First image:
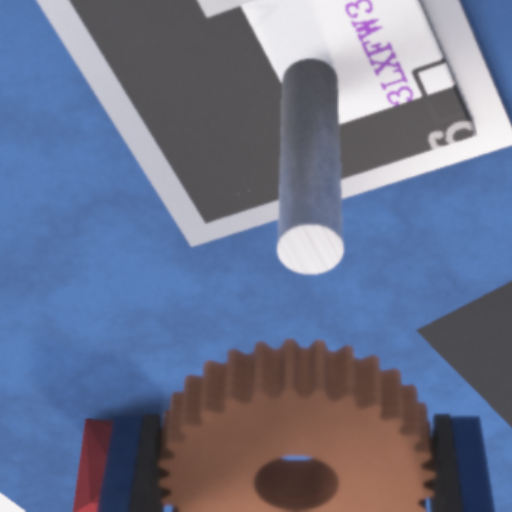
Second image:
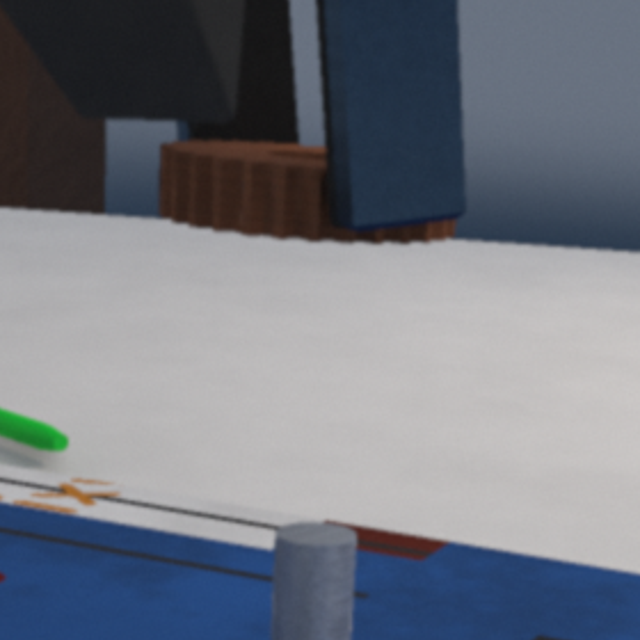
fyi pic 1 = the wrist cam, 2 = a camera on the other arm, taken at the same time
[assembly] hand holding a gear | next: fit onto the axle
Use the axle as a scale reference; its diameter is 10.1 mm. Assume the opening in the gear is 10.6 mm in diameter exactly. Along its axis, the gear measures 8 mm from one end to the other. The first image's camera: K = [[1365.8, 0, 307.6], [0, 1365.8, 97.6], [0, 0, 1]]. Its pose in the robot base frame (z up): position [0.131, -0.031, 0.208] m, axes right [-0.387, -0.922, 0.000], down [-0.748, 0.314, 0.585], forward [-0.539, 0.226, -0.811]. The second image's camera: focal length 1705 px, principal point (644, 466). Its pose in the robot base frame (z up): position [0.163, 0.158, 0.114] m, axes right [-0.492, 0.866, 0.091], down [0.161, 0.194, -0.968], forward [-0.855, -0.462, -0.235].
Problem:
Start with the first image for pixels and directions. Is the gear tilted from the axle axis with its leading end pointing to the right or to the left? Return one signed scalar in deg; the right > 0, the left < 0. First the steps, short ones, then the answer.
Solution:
Leading end at (296, 433)
10 mm back along its center line: (296, 496)
If it were straight, that would be at (296, 496)
The difference has a component of 0.0 px to the right
At about 8.13 px/mm, that's 0.0 / 8.13 = 0.0 mm
Its rear end leans asin(0.0 / 10) = 0° that way
=> 0
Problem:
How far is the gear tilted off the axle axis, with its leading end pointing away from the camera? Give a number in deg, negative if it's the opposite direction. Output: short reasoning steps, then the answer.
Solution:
Leading end at (296, 433)
10 mm back along its center line: (296, 496)
If it were straight, that would be at (296, 496)
The difference has a component of 0.0 px further from the camera
At about 5.21 px/mm, that's 0.0 / 5.21 = 0.0 mm
Its rear end leans asin(0.0 / 10) = 0° that way
=> 0
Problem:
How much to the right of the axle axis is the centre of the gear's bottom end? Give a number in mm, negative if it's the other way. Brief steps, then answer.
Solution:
Leading end at (296, 433), axle at (310, 249)
Gap along the axis ≈ 39.3 mm
Pushed straight on, it lands at (298, 230)
Its miss has a component of 12.0 px to the left
Scale that way ≈ 6.53 px/mm
Offset = 12.0 / 6.53 = 1.8 mm
=> -1.8
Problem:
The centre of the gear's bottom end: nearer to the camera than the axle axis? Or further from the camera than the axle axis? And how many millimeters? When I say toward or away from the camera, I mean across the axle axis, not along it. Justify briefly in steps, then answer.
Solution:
The first image: leading end at (296, 433), axle at (310, 249)
The second image: leading end at (309, 223), axle at (316, 533)
Let g be the gap along the axis, d the offset away from the first image's camera, and s the offset to the right in the first image
s ≈ -1.8 mm
In the first image it looks 23.5 mm out along the axis: 0.67 g + 0.74 d = 23.5
In the second image it looks 36.7 mm out along the axis: 0.96 g + 0.13 d + 0.25 s = 36.7
Solving: g = 39.2 mm, d = -3.7 mm
=> 3.7 mm nearer
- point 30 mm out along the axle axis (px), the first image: (310, 398)
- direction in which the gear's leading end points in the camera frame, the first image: [0.00, -0.58, 0.81]
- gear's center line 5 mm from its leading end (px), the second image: (311, 181)
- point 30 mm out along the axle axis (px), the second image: (327, 298)
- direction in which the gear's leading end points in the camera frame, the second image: [-0.09, 0.97, 0.23]
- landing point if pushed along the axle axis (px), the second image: (294, 540)
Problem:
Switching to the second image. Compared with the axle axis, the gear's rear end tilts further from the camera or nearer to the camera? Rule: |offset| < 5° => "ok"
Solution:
ok
